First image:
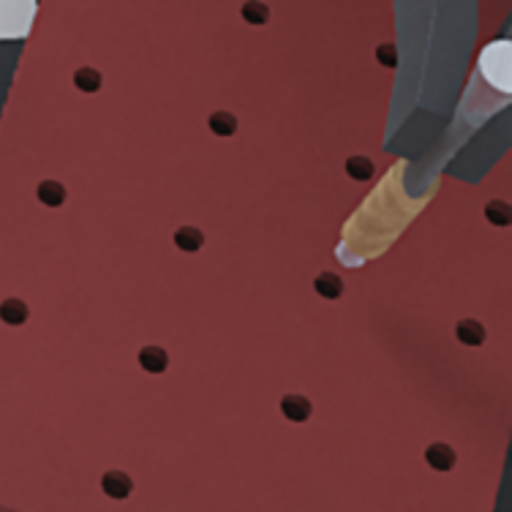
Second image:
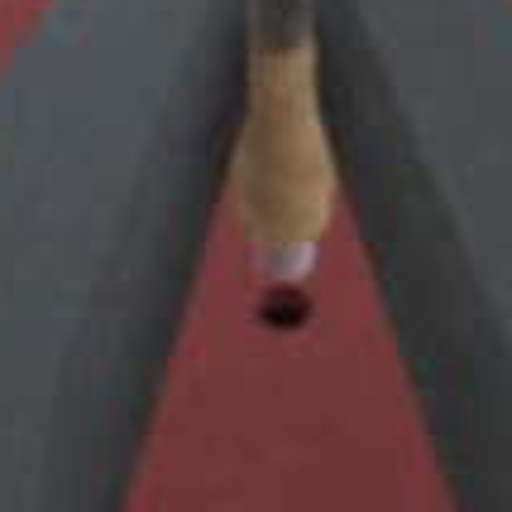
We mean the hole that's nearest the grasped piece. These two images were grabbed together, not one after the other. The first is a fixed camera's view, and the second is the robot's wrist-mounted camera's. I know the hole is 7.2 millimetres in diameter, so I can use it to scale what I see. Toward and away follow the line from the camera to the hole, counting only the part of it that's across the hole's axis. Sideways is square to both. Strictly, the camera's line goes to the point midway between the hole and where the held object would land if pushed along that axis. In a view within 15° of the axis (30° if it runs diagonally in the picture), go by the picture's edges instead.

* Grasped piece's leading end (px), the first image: (350, 255)
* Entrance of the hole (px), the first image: (329, 285)
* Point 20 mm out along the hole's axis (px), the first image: (356, 246)
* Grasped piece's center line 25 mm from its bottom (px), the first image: (391, 206)
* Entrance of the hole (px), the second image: (283, 306)
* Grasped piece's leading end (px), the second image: (284, 259)
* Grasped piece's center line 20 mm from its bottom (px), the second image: (282, 146)
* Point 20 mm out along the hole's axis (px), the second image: (290, 205)
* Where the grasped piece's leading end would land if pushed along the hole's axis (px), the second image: (279, 319)
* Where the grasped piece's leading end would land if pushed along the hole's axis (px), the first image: (333, 278)
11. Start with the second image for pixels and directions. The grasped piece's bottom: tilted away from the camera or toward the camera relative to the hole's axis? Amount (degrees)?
Away, 1 degree
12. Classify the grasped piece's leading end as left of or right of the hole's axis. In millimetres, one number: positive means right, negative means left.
-0.3
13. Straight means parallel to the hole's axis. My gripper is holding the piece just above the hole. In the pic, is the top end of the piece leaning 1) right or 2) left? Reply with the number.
2
